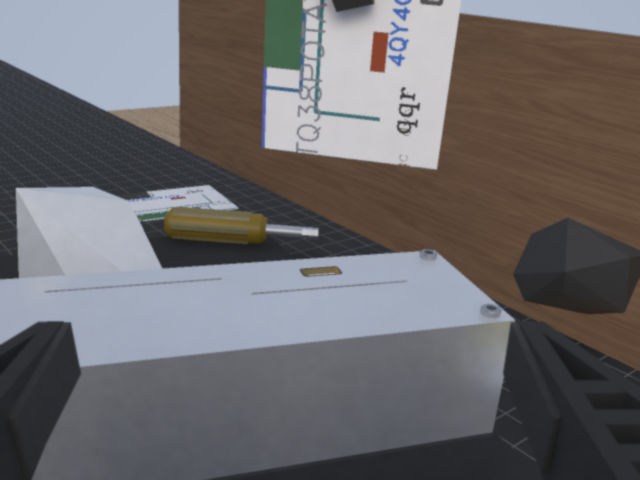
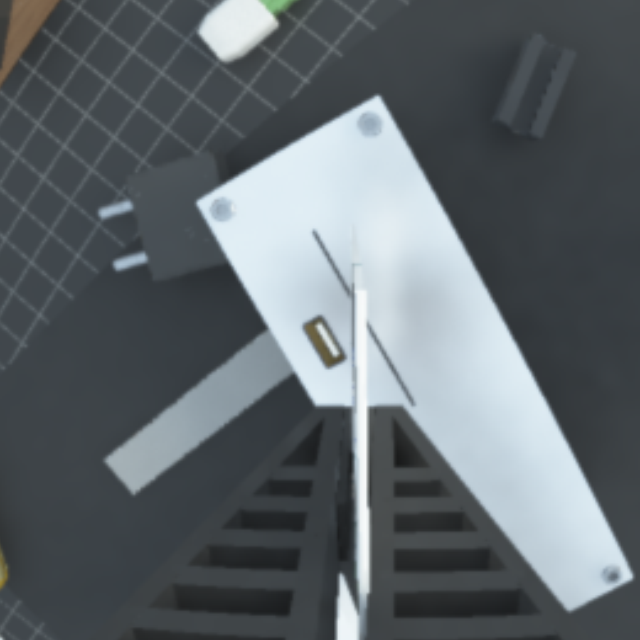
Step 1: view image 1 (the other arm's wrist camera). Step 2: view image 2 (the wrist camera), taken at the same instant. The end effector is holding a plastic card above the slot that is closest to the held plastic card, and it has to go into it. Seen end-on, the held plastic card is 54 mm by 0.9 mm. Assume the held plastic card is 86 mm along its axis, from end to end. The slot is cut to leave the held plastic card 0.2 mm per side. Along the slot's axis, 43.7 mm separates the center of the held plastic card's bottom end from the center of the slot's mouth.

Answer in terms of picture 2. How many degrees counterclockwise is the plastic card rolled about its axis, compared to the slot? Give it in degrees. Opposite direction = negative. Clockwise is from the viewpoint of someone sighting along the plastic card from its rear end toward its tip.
-29
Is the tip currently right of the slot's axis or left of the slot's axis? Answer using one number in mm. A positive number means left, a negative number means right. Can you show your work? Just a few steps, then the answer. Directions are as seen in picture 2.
Tip at (353, 356), slot at (364, 320)
Gap along the axis ≈ 43.7 mm
Pushed straight in, it lands at (361, 315)
Its miss has a component of 3.0 px left
Scale that way ≈ 3.81 px/mm
Offset = 3.0 / 3.81 = 0.8 mm
Final answer: 0.8
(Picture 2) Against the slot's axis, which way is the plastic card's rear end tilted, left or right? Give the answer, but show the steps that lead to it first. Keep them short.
Tip at (353, 356)
50 mm back along its center line: (357, 443)
If it were straight, that would be at (335, 445)
The difference has a component of 21.2 px right
At about 7.2 px/mm, that's 21.2 / 7.2 = 2.9 mm
Its rear end leans asin(2.9 / 50) = 3° that way, so its tip points left
Final answer: right
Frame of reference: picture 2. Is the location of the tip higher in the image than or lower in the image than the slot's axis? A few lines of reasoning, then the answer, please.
Tip at (353, 356), slot at (364, 320)
Gap along the axis ≈ 43.7 mm
Pushed straight in, it lands at (361, 315)
Its miss has a component of 4.5 px up in the image
Scale that way ≈ 3.74 px/mm
Offset = 4.5 / 3.74 = 1.2 mm
Final answer: higher
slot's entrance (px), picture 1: (332, 287)
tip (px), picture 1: (347, 158)
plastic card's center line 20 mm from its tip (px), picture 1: (353, 92)
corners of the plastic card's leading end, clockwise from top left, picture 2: (350, 231), (354, 230), (357, 472), (353, 472)
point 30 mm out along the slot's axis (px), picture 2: (360, 346)
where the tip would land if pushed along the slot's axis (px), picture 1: (336, 286)
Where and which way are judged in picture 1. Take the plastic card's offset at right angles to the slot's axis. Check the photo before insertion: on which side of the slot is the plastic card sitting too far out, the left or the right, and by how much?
The right, 1.3 mm
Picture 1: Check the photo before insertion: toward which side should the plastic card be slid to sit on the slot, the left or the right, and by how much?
The left, 1.3 mm
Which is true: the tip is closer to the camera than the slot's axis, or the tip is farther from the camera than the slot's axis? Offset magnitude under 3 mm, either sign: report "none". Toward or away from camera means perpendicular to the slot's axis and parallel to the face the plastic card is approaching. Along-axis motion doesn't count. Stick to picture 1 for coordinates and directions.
none
